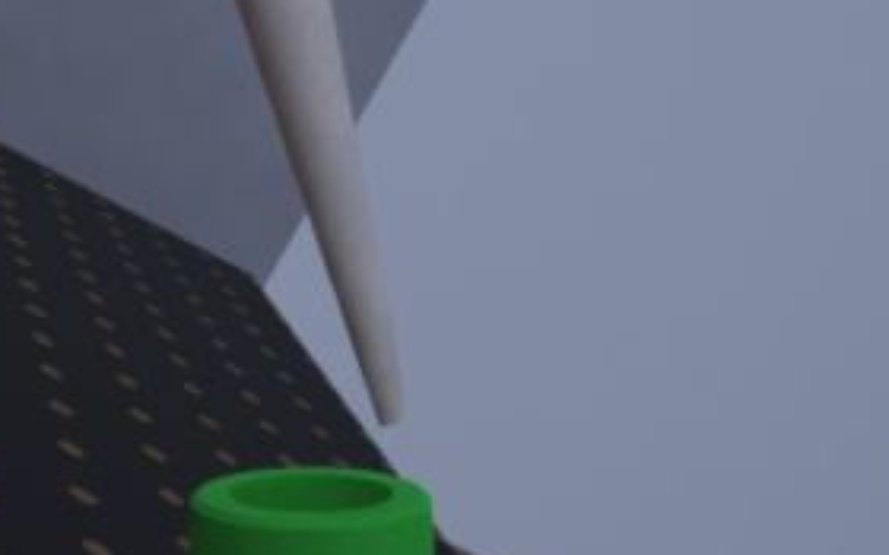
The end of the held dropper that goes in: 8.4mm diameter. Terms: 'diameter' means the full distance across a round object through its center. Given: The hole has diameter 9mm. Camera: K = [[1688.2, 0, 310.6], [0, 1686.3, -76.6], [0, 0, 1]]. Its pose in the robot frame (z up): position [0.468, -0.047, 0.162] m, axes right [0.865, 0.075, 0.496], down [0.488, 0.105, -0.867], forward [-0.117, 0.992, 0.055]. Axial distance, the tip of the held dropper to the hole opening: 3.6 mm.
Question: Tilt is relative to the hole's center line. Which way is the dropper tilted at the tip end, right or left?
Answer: Right

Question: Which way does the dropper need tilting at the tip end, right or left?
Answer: Left

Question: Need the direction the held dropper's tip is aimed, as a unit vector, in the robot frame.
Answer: [0.69, 0.09, -0.71]

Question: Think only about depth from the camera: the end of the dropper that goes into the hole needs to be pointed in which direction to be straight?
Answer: Toward the camera

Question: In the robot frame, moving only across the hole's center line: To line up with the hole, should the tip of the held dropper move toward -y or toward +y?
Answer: -y

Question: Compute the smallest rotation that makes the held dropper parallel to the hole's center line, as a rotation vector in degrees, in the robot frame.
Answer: [-5, 14, -3]

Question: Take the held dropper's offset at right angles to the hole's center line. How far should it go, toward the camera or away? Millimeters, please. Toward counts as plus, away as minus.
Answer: +1.3 mm

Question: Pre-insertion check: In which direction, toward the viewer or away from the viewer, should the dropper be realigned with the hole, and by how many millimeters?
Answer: Toward the viewer, 1.3 mm

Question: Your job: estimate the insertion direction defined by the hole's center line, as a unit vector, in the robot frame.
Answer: [0.50, 0.00, -0.87]

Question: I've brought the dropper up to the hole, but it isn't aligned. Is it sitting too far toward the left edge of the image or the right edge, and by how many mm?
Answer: The right edge, 4.5 mm
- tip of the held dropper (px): (393, 420)
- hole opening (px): (311, 492)
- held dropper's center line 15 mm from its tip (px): (324, 155)
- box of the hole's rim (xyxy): [228, 474, 393, 512]
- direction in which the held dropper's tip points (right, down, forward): [0.25, 0.97, -0.03]
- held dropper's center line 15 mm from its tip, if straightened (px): (392, 145)
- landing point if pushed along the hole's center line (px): (394, 487)
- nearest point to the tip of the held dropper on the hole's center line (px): (311, 424)
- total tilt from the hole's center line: 15°
